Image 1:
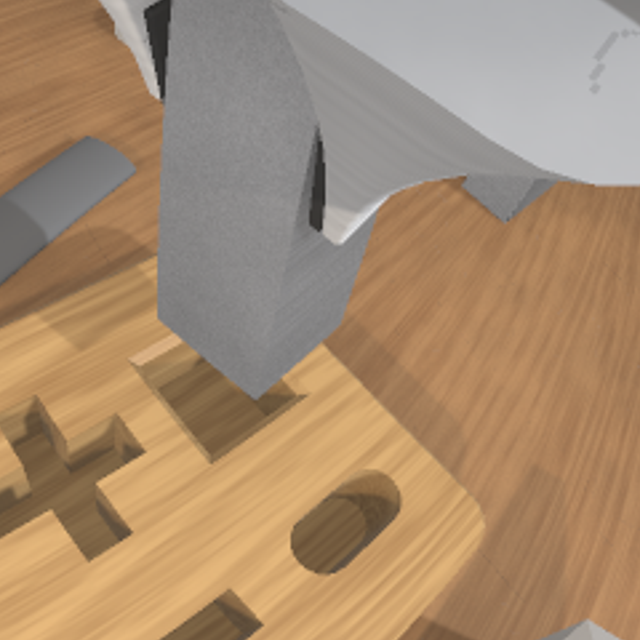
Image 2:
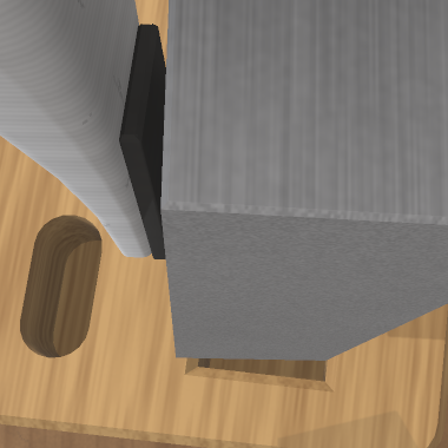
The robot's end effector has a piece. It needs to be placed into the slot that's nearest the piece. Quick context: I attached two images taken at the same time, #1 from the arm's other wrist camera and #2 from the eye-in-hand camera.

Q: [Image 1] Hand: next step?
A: Tilt the piece's top 7 degrees right and 4 degrees towards the camera, pivoting on its tip. Twist it 6 degrees clockwise, as seen from its top. Shift the piece 2 mm left and 1 mm away from the camera. Then guide it straight in.
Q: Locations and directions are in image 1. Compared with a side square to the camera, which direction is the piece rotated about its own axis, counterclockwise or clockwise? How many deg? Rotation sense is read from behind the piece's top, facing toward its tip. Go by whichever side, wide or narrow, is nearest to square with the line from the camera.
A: clockwise, 34 degrees
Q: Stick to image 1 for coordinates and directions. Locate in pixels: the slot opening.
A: x=220, y=377
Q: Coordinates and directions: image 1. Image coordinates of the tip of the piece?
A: x=249, y=323
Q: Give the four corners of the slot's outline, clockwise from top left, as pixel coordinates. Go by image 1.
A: x=139, y=361, x=228, y=312, x=299, y=391, x=212, y=452
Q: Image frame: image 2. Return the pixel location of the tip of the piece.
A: x=253, y=286
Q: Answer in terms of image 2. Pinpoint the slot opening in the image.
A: x=269, y=309
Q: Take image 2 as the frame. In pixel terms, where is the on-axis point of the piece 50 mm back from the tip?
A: x=297, y=196
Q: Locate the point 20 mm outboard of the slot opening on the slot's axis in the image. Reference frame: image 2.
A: x=265, y=290
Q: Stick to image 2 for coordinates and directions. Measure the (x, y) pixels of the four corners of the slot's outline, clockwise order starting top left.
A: x=214, y=240, x=339, y=255, x=325, y=380, x=196, y=365
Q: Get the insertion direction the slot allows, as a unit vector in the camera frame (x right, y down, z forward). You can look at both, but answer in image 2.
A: [-0.04, 0.16, 0.99]
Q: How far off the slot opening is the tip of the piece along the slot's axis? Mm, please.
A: 24 mm
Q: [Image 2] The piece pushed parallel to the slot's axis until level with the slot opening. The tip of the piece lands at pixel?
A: x=260, y=309
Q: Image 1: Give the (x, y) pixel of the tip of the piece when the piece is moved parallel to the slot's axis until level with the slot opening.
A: x=226, y=383
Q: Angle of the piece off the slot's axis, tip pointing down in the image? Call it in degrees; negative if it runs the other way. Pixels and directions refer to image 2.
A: 0
